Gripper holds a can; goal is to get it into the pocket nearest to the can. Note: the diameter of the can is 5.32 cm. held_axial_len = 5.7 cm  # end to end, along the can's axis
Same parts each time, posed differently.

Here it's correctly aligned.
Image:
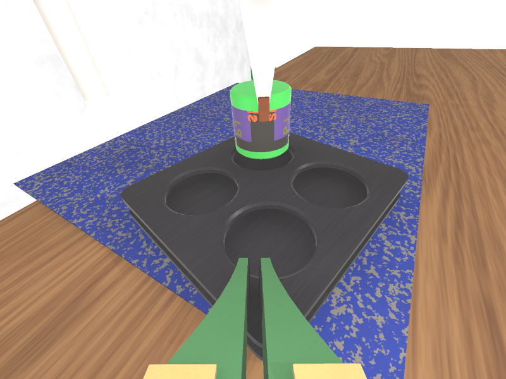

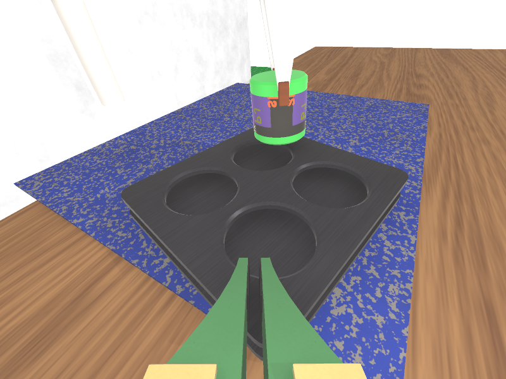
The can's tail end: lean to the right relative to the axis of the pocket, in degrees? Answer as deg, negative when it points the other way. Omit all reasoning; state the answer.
-2
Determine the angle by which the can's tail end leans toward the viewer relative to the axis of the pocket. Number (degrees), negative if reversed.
-1
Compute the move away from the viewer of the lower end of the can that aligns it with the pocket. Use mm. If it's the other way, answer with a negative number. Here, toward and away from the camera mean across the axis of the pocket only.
-18.8
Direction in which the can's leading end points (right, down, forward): [0.09, 0.79, 0.61]
